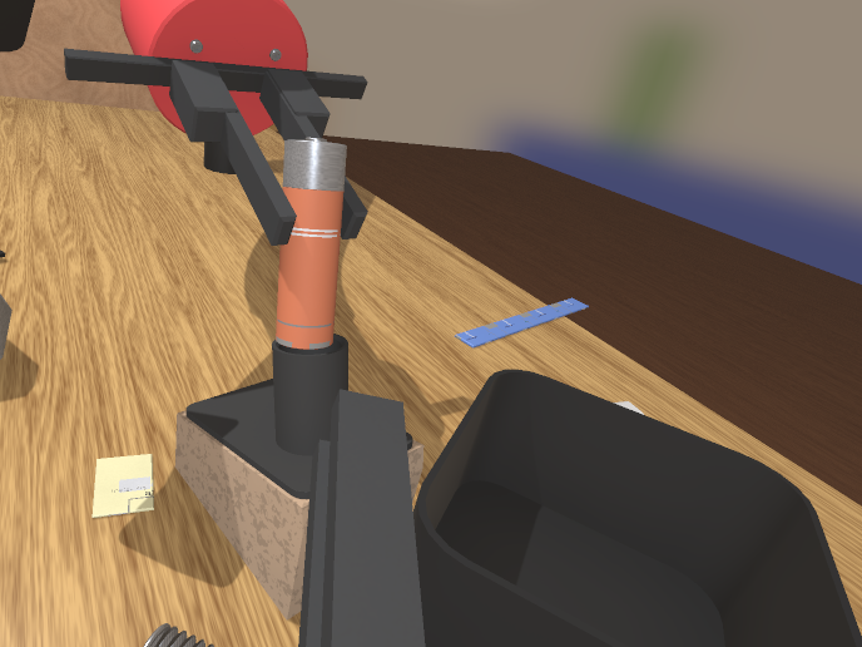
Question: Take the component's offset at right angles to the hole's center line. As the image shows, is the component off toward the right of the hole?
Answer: No
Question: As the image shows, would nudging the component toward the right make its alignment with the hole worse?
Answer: No
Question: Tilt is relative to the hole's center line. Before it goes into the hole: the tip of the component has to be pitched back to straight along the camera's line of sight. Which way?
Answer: Away from the lens
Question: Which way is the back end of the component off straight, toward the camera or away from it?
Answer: Away from the camera, by 2°.
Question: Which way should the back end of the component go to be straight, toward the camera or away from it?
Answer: Toward the camera, by 2°.
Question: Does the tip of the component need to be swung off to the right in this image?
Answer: Yes.
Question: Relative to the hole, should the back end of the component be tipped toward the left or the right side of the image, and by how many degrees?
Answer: Toward the left side, 4 degrees
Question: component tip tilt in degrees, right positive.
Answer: -4
